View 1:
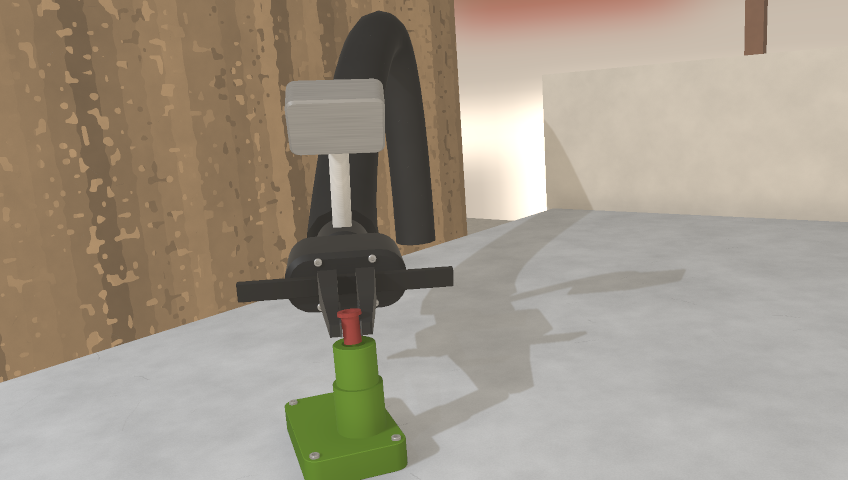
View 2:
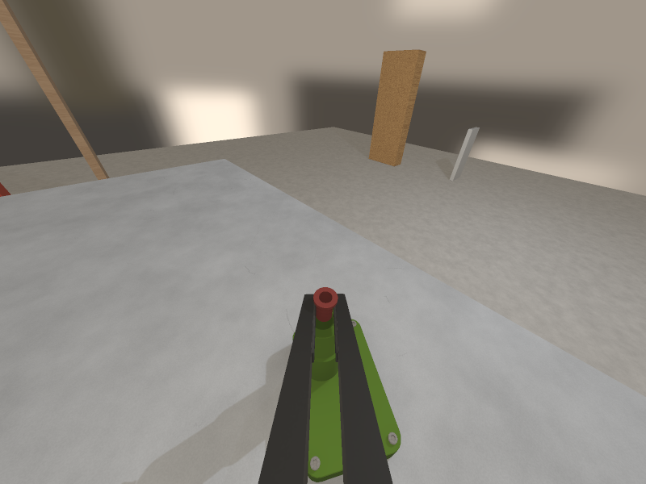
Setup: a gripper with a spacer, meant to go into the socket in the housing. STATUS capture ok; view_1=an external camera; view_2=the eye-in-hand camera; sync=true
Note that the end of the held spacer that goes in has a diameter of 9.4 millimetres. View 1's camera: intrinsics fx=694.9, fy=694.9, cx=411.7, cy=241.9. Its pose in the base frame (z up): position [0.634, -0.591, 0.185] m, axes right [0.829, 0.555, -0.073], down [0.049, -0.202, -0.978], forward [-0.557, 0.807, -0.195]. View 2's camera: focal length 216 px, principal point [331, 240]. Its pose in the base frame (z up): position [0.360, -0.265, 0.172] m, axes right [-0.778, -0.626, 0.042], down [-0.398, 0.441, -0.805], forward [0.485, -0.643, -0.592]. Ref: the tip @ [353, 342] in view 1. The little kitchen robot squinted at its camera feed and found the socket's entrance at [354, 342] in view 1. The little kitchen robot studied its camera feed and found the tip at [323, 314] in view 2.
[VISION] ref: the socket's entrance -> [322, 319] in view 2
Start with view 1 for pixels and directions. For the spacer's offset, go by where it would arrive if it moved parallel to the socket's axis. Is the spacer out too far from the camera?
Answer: No
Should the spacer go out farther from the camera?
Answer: Yes
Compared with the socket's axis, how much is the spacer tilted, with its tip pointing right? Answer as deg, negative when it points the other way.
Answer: 2
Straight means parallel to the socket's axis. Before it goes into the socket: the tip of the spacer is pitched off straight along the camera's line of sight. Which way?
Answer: Toward the lens
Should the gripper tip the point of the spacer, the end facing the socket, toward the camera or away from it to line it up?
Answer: Away from it
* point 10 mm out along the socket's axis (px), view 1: [352, 324]
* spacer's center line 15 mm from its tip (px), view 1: [349, 314]
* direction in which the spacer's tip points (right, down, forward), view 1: [0.12, 0.99, 0.11]
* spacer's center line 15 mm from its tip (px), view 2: [325, 299]
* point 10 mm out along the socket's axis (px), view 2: [323, 308]
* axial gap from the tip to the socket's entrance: 1 mm
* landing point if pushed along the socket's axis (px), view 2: [323, 315]
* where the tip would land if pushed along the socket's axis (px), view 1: [353, 344]
